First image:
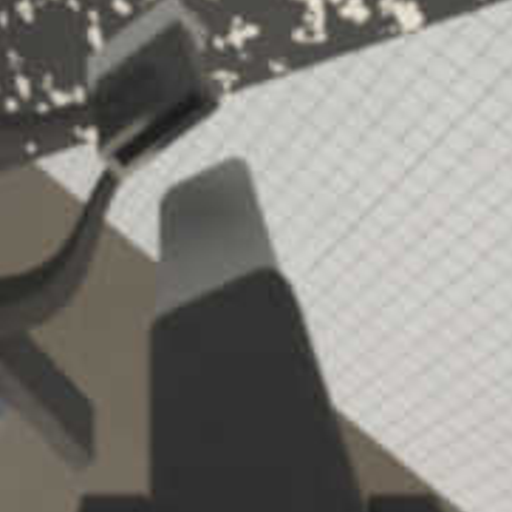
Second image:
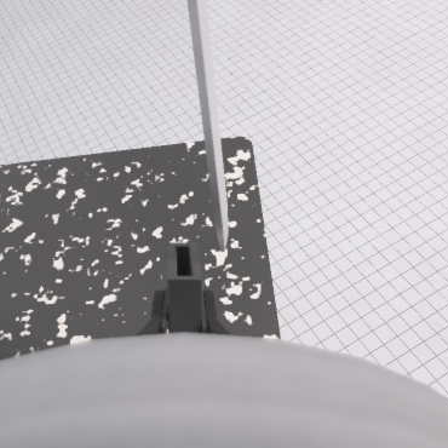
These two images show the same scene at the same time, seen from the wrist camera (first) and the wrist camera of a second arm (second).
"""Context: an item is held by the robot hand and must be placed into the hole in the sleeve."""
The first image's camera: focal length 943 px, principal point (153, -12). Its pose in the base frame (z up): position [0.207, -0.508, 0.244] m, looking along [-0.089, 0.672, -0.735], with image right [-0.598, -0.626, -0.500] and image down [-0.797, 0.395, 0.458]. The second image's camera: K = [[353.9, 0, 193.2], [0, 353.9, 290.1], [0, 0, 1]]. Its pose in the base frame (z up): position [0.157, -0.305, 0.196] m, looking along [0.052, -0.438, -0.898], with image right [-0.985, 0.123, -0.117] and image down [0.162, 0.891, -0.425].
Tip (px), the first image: (201, 173)
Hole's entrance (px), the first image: (158, 129)
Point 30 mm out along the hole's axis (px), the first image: (171, 197)
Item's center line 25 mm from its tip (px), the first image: (208, 217)
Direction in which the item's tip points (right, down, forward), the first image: [0.00, -0.14, 0.99]
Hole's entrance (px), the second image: (183, 258)
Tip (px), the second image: (225, 242)
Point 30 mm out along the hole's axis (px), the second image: (183, 149)
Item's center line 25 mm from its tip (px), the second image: (214, 152)
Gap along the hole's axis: 4.3 mm
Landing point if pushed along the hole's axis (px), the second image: (224, 255)
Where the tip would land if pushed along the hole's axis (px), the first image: (199, 164)
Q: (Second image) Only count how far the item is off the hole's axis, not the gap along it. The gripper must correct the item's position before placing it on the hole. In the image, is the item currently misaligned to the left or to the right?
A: To the right
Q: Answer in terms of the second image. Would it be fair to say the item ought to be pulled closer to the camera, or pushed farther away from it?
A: pulled
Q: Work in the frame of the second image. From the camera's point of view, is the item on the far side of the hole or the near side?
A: The far side
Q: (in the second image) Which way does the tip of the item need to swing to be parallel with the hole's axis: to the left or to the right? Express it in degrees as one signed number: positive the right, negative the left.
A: -9
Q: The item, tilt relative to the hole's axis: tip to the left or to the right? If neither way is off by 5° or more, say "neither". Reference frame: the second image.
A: Right
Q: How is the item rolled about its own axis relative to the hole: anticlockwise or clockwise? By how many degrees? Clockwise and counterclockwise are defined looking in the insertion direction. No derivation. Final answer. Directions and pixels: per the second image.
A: 11° clockwise
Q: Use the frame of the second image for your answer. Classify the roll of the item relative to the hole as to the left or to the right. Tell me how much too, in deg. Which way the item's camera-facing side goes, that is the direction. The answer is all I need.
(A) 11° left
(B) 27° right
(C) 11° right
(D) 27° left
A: A
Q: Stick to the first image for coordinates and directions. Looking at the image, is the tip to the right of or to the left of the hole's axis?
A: Right
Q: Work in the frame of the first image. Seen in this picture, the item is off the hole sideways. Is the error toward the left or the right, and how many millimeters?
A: Toward the right, 7.1 mm
